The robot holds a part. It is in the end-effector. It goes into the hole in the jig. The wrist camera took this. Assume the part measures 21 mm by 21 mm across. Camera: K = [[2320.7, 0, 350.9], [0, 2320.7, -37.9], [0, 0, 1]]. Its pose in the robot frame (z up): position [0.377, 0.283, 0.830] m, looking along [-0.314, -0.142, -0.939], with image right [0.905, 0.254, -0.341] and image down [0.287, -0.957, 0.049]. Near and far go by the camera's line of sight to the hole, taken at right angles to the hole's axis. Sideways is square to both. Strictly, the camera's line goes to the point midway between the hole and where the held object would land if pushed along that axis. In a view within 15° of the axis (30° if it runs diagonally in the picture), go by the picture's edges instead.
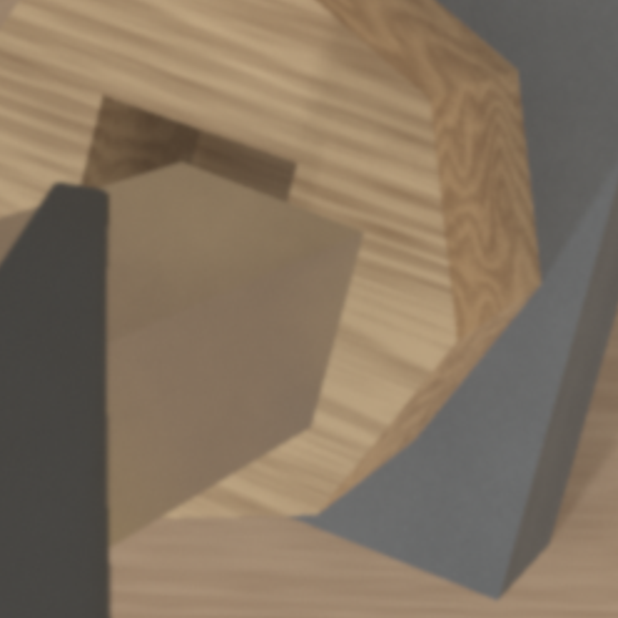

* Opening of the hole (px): (172, 231)
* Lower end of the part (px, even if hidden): (248, 292)
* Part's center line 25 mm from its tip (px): (131, 344)
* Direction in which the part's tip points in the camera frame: [0.39, -0.06, 0.92]
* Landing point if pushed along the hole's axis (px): (298, 268)
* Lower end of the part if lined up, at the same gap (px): (116, 253)
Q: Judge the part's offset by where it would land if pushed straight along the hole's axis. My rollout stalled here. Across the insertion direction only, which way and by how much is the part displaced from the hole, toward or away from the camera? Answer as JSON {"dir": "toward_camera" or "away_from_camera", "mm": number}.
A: {"dir": "toward_camera", "mm": 12}
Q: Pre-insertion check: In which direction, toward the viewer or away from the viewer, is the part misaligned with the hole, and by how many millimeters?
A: Toward the viewer, 12 mm
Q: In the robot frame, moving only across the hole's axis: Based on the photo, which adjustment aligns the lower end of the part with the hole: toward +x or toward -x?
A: -x
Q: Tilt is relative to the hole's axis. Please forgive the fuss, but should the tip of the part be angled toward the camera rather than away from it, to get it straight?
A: No
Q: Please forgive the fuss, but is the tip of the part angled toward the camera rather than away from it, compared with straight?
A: Yes
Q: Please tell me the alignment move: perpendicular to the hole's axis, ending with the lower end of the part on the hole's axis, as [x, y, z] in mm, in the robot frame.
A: [-15.2, -1.0, 0.0]
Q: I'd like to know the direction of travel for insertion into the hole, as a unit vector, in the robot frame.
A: [0.00, 0.00, -1.00]
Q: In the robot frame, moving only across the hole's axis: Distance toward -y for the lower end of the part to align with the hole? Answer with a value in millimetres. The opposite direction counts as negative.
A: +1
